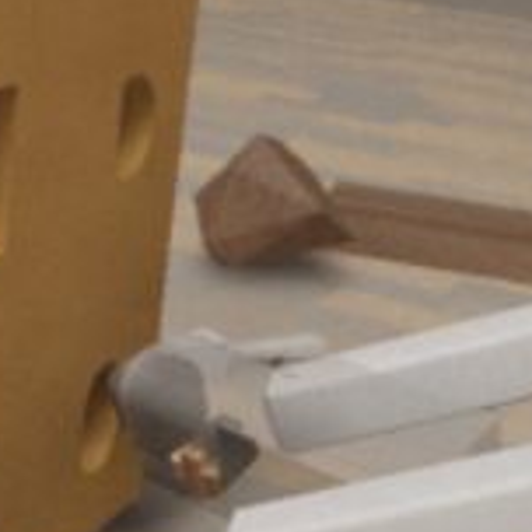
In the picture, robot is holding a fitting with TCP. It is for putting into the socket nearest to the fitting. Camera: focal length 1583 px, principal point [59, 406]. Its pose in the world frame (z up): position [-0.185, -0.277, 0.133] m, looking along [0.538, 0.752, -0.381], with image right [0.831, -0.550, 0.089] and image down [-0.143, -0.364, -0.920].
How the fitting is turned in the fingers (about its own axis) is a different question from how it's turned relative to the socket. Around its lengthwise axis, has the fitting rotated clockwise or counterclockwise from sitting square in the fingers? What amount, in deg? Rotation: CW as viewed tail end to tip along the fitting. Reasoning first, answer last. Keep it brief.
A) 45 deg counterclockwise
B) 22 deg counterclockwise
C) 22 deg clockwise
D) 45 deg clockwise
Across its tip, its midline runs from [110, 398] to [135, 376]
Square in the fingers, that would run from [110, 392] to [135, 382]
So it's rolled about 22° counterclockwise
Answer: B

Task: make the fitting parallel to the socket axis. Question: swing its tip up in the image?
No

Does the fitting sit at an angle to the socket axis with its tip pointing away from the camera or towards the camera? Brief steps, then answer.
If it were straight, the fitting would be seen about 68° from end-on
It's seen about 52° from end-on
Its tail end leans 68 - 52 = 16° towards the camera, so its tip points away from the camera
Answer: Away

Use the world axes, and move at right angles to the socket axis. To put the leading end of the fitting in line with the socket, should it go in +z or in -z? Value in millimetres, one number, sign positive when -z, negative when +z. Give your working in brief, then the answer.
Move down in the image ≈ 5.2 mm, along [-0.36, -0.19, -0.91]
Move away from the camera ≈ 1.7 mm, along [0.81, 0.43, -0.41]
z: 5.2 × -0.91 + 1.7 × -0.41 = -5.4 mm
Answer: 5.4

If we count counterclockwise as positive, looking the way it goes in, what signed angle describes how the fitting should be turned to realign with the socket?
-25°

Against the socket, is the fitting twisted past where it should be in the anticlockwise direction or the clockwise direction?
anticlockwise

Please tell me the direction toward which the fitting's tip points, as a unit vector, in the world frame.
[-0.19, 0.98, 0.00]

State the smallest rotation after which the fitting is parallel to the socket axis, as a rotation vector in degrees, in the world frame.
[0, 0, 17]

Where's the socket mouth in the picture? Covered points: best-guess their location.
[101, 417]

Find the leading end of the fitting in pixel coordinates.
[123, 387]

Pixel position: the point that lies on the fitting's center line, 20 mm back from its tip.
[225, 432]

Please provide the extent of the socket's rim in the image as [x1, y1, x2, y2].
[80, 361, 120, 472]

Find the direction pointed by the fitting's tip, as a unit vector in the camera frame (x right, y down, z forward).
[-0.70, -0.33, 0.64]

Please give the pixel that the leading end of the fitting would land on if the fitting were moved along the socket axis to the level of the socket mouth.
[106, 382]

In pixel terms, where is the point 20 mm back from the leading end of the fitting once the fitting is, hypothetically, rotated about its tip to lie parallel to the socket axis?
[246, 422]
